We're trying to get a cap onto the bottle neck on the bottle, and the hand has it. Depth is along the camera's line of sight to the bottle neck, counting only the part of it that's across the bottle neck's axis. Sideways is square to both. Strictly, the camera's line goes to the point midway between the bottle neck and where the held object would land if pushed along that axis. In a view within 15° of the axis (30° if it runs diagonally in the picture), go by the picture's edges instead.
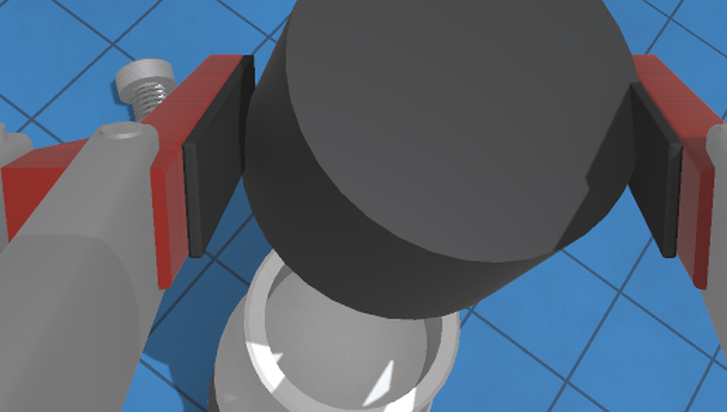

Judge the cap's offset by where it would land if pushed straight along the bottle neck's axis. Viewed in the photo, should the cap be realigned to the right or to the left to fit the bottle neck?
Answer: Right

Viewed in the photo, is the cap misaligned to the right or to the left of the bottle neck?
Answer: Left

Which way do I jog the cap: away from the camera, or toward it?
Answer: toward

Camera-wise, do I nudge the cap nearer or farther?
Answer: nearer

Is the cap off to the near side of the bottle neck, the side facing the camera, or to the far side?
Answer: far

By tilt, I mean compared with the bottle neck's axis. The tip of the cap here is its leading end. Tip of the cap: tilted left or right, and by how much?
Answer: Left by 7°

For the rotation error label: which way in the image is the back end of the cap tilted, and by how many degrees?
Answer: Right, 7°

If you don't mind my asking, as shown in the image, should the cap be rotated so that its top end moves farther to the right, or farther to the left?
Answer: Its top end should move 7° farther to the left.
